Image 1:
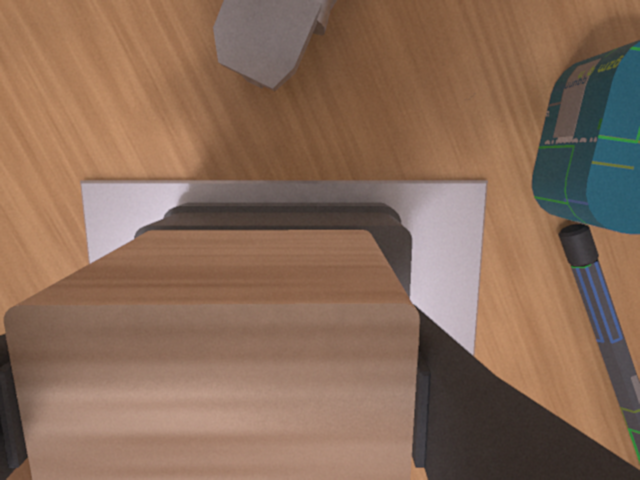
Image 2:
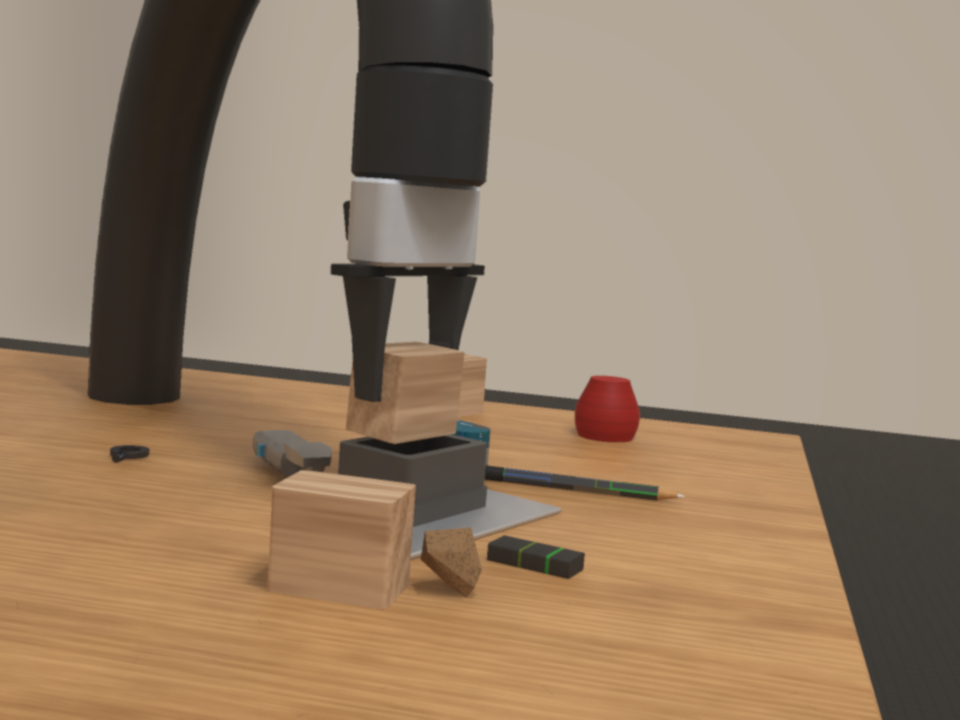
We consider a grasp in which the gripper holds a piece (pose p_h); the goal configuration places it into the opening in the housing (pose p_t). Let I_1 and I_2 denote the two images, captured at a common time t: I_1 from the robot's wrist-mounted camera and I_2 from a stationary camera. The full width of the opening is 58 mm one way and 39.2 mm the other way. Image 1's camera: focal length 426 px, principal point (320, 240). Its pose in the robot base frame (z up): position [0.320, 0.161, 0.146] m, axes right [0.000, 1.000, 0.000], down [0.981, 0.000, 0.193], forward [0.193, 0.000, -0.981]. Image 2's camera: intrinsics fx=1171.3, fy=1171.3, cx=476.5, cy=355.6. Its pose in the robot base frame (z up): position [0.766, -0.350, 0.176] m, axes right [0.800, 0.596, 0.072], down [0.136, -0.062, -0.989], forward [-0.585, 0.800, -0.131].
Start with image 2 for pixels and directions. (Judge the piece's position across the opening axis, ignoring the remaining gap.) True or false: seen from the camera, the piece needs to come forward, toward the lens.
True
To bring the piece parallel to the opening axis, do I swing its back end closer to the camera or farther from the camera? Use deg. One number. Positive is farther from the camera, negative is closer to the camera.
1
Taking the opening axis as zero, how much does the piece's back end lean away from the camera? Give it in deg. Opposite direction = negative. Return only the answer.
-1
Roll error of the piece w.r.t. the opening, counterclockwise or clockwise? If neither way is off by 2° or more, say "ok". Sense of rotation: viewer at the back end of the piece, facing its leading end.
ok
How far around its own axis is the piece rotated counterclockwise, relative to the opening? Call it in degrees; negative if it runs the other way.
0
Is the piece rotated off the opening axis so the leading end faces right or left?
left
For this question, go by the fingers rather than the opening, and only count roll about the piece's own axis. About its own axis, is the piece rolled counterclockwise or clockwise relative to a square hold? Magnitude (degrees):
0°
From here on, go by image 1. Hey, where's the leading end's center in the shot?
(259, 302)
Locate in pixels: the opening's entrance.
(275, 322)
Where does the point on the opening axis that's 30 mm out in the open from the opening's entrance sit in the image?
(259, 381)
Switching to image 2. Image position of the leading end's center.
(401, 431)
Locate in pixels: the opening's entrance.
(414, 442)
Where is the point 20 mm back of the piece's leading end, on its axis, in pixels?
(405, 396)
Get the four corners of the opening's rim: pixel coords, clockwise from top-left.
(353, 442), (420, 430), (474, 442), (408, 455)
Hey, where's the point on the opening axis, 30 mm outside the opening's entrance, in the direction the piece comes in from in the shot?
(418, 389)
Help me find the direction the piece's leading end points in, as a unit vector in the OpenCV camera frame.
[-0.11, 0.98, 0.14]
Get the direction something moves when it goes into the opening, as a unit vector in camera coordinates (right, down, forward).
[-0.07, 0.99, 0.13]
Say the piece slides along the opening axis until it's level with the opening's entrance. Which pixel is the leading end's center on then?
(400, 440)
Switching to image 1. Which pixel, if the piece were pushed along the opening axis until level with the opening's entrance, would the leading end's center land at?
(262, 295)
